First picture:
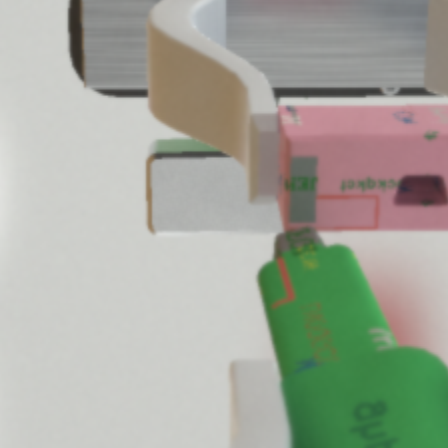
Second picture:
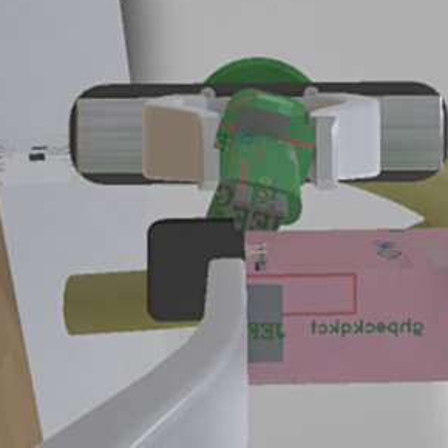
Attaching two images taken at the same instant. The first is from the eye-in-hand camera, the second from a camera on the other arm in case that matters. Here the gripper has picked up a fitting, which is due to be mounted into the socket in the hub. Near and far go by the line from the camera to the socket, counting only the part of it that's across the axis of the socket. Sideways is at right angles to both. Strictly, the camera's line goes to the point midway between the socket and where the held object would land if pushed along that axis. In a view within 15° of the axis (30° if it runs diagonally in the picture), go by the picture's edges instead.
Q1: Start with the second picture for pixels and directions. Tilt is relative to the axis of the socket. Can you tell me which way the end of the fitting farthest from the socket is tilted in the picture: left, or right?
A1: Right

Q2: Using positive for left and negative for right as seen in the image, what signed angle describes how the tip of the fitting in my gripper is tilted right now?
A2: 2°

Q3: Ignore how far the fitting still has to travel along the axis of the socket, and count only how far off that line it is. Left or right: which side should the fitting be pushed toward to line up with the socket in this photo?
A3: right

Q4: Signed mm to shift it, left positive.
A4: -16.4 mm

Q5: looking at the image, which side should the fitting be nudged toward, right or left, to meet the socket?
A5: right

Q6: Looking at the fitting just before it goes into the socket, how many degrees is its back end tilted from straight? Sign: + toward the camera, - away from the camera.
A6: -2°

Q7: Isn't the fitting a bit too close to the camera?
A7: Yes

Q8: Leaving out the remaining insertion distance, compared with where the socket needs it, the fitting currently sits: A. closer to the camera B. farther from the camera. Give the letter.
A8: A

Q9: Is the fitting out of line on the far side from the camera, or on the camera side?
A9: On the camera side, 12.2 mm.
